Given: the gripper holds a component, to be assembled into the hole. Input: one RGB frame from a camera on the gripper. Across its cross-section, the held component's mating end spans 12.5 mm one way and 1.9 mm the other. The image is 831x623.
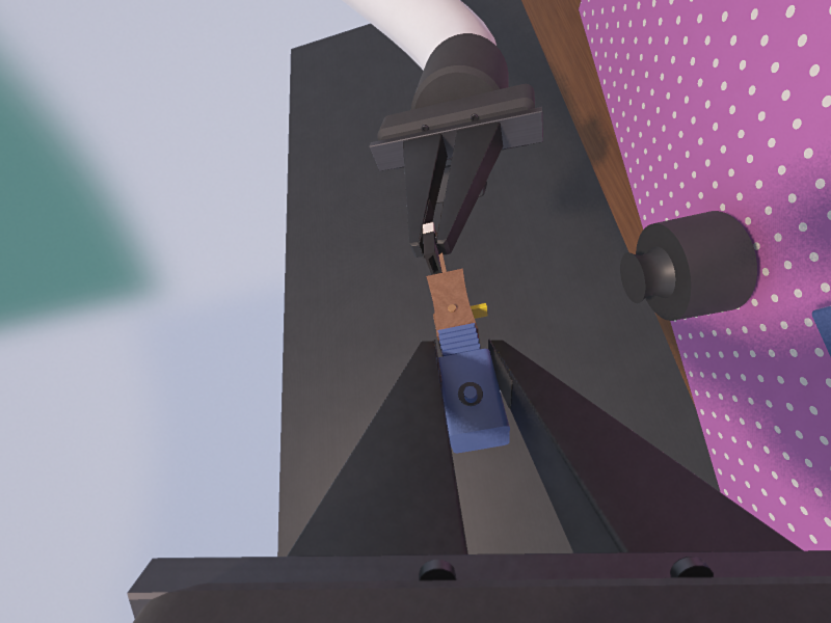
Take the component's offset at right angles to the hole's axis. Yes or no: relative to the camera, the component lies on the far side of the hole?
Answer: No
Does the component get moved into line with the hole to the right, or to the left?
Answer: left
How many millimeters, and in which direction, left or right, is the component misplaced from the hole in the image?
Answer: 4 mm, right
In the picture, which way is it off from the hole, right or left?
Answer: right
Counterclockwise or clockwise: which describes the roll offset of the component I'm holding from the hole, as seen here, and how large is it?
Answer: Clockwise, 6°.
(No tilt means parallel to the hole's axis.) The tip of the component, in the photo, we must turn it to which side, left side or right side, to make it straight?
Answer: right
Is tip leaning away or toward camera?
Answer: toward
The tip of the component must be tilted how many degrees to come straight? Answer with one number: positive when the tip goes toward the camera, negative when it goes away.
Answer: -2°
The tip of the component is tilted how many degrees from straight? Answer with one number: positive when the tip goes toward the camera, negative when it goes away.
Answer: +2°
